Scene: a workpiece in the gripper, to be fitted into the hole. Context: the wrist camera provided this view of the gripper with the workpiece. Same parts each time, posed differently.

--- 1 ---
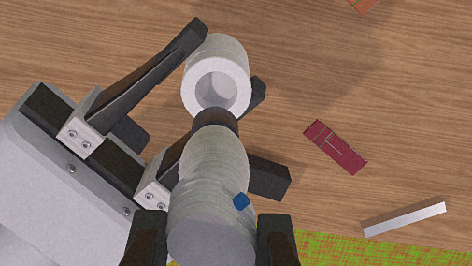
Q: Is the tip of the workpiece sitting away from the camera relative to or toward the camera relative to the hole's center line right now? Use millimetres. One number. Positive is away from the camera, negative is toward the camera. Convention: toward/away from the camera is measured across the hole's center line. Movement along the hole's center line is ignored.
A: 0.0

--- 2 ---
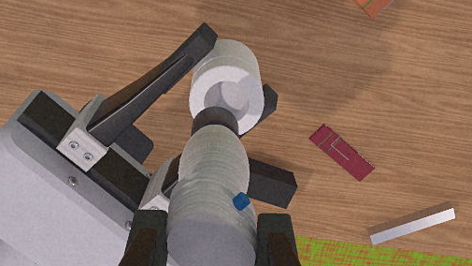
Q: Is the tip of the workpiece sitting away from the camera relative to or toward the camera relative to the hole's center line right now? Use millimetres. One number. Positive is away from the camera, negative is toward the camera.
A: 1.0

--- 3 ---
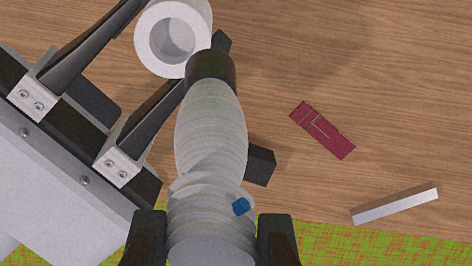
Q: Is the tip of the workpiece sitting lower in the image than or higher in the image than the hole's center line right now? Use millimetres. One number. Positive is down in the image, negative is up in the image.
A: 0.8

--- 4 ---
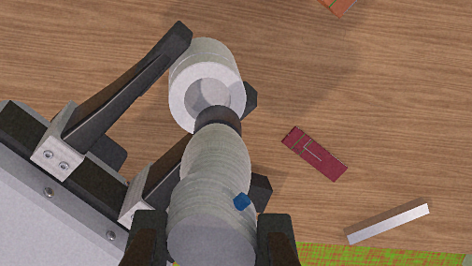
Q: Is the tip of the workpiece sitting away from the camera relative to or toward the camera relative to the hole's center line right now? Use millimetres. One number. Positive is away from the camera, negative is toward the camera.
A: 4.5

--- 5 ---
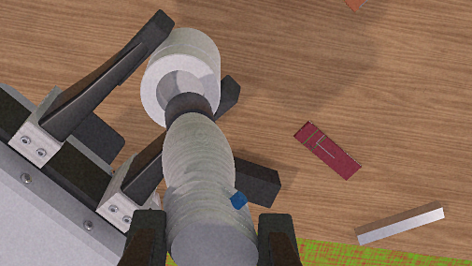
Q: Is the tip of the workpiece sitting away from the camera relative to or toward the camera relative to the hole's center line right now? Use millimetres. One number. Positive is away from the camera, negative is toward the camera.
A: 2.3
